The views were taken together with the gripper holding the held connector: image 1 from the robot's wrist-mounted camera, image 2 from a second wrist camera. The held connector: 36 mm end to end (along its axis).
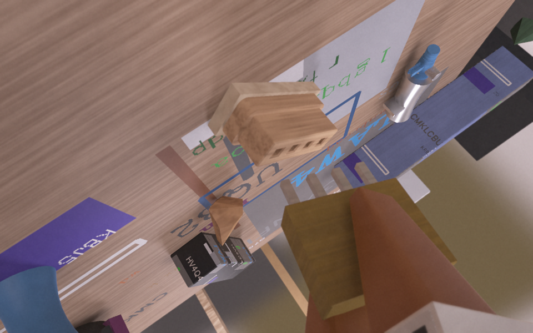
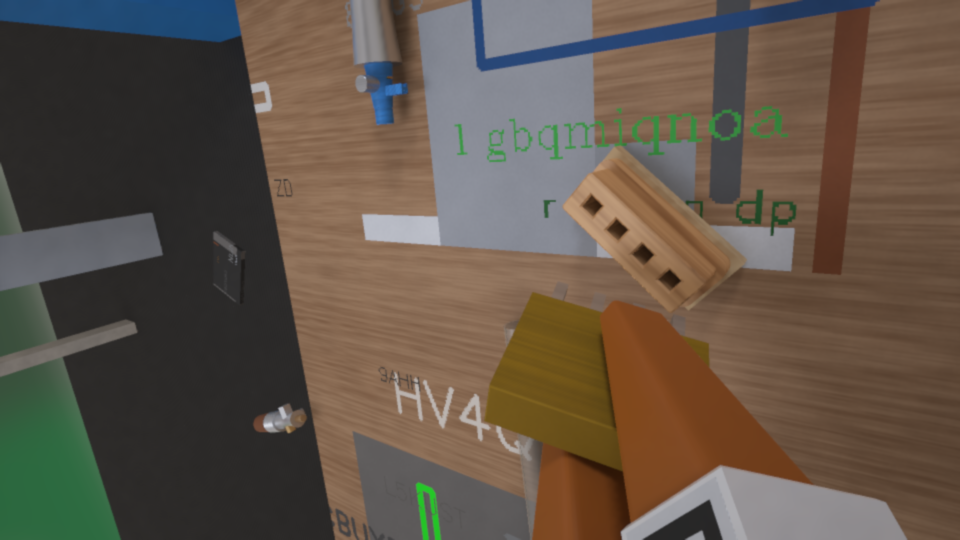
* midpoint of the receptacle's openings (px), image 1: (301, 147)
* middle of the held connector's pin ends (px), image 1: (322, 173)
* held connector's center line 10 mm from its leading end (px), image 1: (338, 200)
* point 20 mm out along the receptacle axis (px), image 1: (339, 195)
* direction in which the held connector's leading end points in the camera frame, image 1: [-0.34, -0.73, 0.59]
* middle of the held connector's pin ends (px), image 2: (618, 303)
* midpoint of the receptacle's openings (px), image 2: (629, 242)
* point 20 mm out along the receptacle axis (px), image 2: (594, 264)
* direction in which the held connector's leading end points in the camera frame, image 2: [0.34, -0.53, 0.77]
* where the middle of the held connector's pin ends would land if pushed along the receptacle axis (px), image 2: (639, 285)
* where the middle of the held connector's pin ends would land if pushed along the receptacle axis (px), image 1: (295, 138)
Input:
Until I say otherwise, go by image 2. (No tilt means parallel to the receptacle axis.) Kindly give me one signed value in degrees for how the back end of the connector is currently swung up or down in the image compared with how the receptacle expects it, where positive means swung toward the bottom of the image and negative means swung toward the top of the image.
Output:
+15°
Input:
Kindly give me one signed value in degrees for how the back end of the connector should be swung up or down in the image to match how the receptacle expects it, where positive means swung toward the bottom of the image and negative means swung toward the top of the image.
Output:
-15°
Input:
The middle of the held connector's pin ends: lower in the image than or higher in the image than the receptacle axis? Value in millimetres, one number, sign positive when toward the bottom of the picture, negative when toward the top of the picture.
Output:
9.5
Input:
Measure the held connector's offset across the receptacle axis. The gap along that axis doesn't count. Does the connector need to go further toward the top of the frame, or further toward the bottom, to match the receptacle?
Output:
Further toward the top
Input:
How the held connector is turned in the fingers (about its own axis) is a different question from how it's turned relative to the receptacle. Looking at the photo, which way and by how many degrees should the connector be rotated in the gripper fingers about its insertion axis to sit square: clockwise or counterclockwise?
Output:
clockwise, 18°
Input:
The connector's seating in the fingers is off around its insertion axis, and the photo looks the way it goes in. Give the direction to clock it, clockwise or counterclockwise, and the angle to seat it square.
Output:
clockwise, 18°
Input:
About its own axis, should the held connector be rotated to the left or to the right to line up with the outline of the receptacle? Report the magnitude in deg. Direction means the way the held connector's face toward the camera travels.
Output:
24° right
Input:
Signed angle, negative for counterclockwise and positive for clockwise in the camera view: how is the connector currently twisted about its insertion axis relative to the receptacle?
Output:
-24°
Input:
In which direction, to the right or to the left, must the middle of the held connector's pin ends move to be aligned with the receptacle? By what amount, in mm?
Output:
3.2 mm left
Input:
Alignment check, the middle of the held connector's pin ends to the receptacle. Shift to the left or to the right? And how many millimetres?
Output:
3.2 mm left
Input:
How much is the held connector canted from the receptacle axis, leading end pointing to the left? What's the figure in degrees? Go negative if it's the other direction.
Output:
13
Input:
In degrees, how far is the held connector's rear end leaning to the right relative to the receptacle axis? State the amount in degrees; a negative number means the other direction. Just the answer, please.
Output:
13
